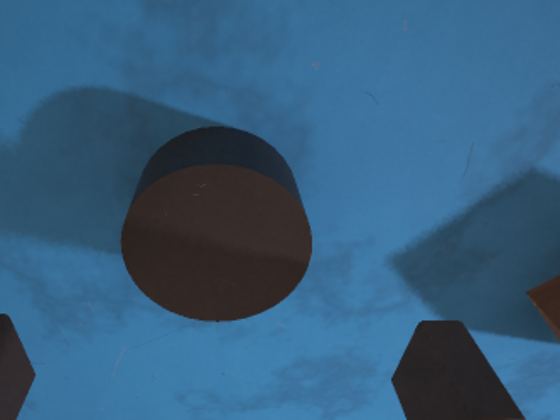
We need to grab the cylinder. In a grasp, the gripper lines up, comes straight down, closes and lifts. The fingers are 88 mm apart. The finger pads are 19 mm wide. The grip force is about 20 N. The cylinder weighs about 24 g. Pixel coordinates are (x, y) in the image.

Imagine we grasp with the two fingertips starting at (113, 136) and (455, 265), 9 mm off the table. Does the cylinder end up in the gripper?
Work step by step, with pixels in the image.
Way in: clear.
The fingers overlap it by 11 mm from their tips.
Width at the pads: 39 mm
Once gripped, the pads press on it about 10° from head-on.
Weight: about 24 g
Center of mass: (217, 229), 12 mm horizontally from the middle of where it's gripped
The pads can hold that.
Answer: Yes.
